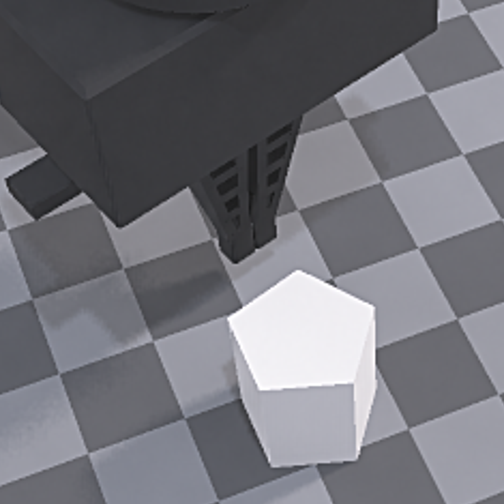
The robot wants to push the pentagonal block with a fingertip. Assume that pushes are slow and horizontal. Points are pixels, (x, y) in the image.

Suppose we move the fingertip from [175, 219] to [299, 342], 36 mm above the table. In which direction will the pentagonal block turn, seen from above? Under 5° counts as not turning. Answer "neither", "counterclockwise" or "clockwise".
neither
